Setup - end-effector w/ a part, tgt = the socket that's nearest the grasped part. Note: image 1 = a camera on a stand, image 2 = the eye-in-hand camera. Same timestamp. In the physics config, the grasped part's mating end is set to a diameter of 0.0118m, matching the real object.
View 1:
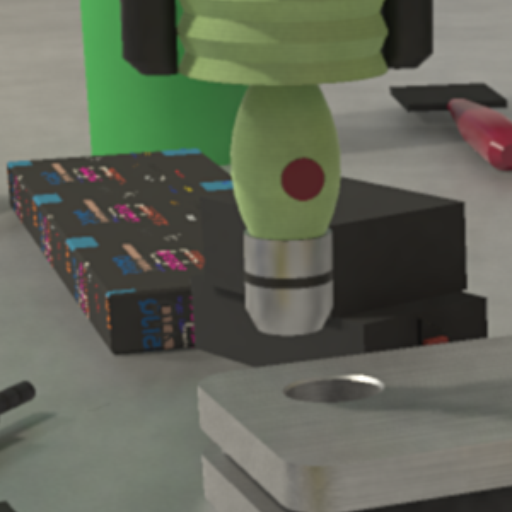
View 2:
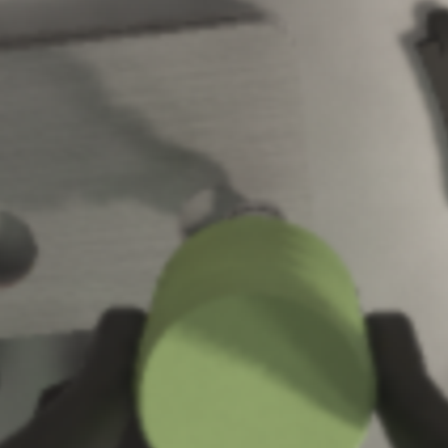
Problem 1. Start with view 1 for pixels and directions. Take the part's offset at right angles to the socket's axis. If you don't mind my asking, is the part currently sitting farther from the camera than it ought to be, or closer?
closer
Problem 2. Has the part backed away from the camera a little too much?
No
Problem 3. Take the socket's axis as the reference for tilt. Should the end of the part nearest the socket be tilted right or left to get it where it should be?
right
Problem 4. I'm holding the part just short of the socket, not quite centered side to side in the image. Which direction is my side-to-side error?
Leftward.
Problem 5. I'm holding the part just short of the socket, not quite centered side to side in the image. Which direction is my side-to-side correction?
Rightward.
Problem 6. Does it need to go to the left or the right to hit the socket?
right
